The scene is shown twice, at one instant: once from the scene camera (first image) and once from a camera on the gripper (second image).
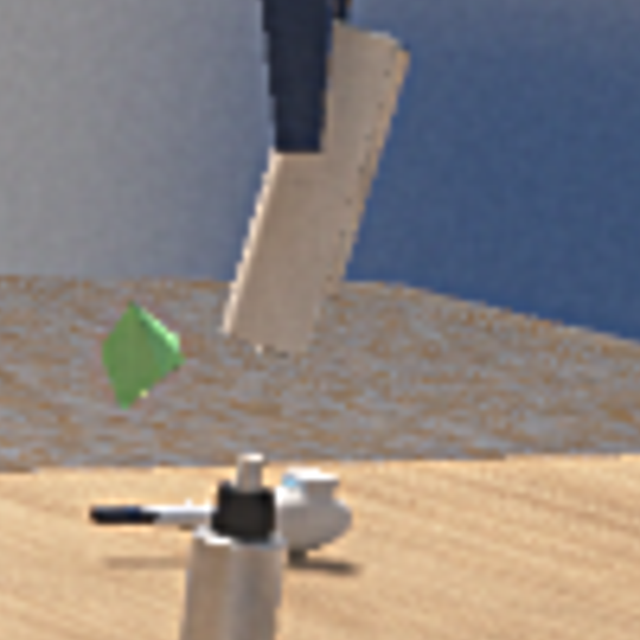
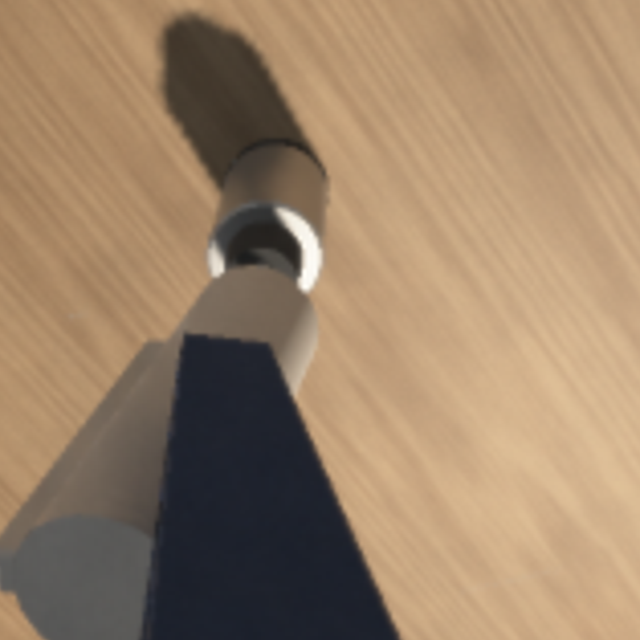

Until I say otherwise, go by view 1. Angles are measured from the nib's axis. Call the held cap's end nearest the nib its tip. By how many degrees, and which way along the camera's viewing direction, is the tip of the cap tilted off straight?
2° away from the camera
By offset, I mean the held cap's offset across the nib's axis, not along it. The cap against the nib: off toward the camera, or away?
toward the camera
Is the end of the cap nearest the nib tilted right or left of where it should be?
left
